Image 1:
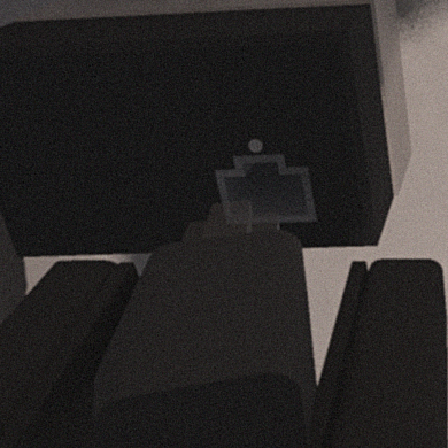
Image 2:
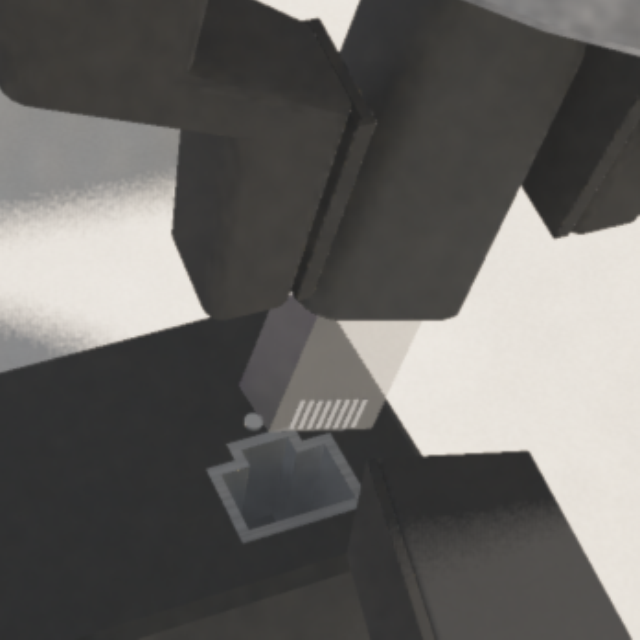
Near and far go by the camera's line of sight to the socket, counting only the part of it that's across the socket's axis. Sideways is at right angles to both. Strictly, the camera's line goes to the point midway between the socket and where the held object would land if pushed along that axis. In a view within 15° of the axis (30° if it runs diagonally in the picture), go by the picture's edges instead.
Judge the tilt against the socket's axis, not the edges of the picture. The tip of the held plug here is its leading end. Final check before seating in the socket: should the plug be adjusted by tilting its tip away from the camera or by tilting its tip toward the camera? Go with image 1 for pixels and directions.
It should be adjusted by tilting its tip 19° toward the camera.
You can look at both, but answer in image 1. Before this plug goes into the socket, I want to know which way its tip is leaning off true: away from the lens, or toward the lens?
Away from the lens
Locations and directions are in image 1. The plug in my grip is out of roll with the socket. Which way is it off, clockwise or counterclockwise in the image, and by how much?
Clockwise, by 2°.
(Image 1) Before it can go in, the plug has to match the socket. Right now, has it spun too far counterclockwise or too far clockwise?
clockwise
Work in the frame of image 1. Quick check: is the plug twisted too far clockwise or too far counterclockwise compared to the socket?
clockwise
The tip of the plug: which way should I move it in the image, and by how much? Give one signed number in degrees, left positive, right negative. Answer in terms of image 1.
-8°
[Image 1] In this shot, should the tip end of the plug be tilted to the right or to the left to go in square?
It should be tilted to the right.
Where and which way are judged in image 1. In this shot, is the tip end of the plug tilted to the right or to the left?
It's tilted to the left.
